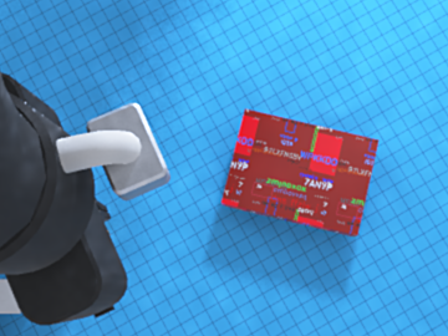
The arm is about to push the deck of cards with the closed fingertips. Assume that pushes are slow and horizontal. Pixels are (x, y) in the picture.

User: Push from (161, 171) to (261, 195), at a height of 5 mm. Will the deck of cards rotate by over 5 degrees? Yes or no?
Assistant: Yes
